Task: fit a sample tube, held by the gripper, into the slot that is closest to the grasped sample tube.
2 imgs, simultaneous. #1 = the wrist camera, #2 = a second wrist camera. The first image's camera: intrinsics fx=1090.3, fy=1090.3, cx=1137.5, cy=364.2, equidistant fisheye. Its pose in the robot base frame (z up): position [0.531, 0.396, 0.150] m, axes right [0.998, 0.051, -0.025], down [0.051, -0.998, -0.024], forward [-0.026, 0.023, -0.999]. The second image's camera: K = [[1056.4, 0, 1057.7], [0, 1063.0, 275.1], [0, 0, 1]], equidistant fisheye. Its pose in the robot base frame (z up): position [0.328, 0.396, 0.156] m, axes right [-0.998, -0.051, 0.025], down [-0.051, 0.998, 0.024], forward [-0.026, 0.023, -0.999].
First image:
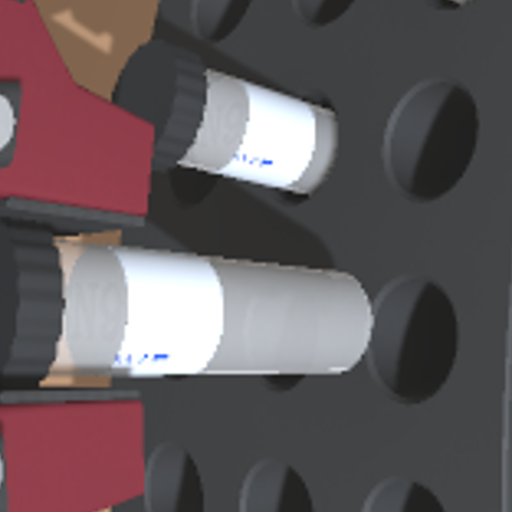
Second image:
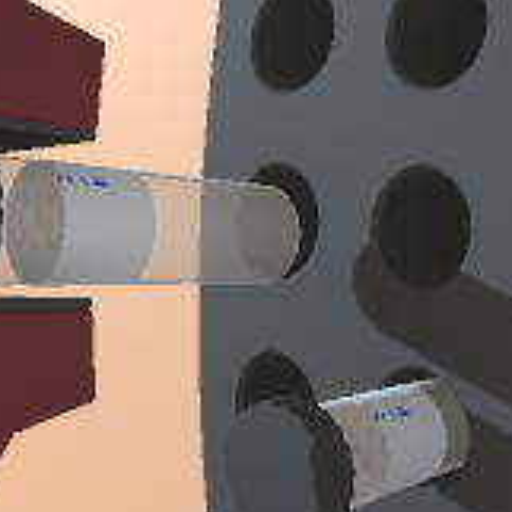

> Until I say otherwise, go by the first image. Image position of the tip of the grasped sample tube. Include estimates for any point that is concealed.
(340,322)

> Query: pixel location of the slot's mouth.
(409,338)

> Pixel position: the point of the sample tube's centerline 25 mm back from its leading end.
(202,315)

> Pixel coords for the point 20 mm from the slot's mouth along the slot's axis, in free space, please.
(307,331)

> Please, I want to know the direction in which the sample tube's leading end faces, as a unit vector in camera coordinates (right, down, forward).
[0.00, 0.00, 1.00]

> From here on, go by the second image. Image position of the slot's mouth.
(276,223)

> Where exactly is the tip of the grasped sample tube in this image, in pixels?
(270,234)

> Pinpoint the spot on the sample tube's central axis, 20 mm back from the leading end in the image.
(165,229)

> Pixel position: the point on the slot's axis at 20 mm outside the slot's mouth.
(181,220)

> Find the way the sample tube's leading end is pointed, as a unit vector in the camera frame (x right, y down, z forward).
[0.00, 0.00, 1.00]

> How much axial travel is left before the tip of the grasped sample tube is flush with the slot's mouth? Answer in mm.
7.9 mm

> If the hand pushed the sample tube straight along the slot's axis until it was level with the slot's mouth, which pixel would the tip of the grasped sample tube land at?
(305,235)

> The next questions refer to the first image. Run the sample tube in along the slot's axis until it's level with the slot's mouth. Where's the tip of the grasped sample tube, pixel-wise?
(378,325)

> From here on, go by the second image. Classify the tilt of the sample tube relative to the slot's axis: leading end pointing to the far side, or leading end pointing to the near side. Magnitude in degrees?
1 degree to the near side

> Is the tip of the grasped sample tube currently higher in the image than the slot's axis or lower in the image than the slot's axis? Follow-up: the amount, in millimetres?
1.5 mm lower

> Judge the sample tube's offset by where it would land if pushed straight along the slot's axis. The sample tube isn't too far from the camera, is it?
No, it isn't.
